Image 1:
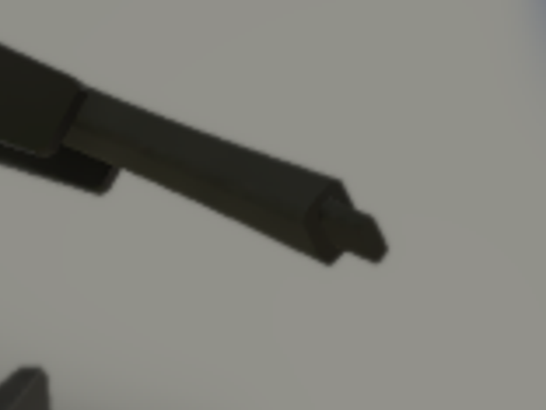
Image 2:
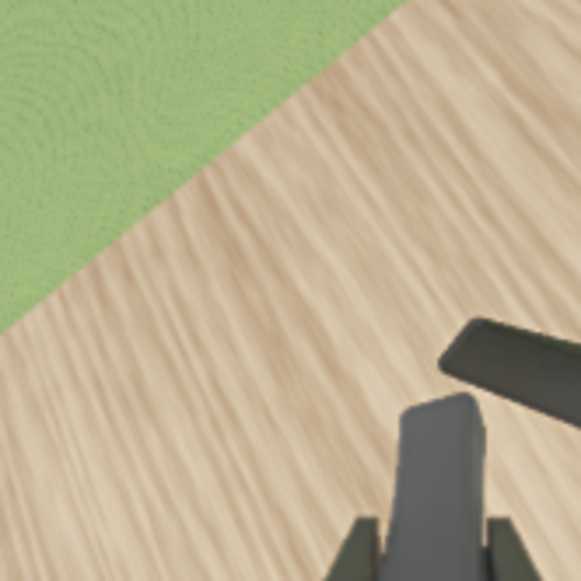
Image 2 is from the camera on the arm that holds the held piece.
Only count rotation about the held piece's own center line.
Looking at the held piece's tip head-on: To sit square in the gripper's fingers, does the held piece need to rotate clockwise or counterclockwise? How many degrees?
counterclockwise, 17 deg
